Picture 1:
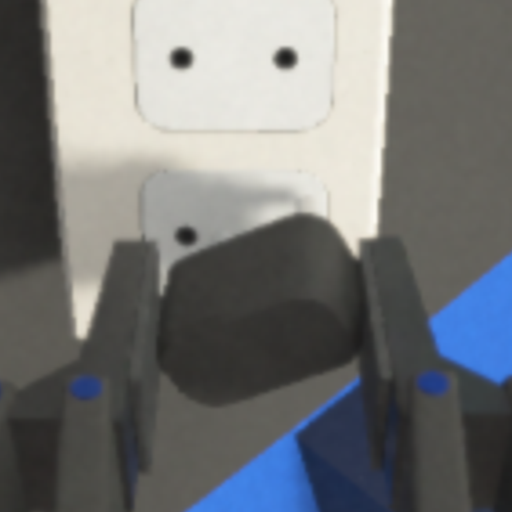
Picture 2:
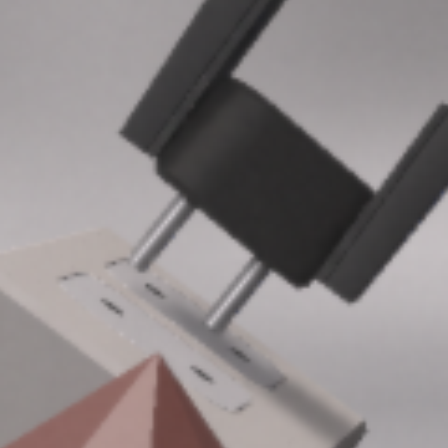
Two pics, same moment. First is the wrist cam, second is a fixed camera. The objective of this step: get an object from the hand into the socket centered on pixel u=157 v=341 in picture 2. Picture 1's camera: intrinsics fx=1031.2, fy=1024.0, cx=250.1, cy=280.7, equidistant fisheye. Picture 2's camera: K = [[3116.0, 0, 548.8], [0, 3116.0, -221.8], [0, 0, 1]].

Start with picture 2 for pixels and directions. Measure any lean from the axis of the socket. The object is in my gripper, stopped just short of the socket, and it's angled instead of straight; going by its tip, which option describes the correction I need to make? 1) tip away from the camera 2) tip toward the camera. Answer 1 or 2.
1

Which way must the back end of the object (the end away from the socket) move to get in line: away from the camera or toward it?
Toward it

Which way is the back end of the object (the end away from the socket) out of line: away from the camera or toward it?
Away from the camera

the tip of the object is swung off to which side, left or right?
left

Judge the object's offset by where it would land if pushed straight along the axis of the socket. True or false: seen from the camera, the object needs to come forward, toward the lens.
True

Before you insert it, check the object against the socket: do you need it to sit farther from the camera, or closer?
Closer

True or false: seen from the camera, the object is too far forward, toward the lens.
False
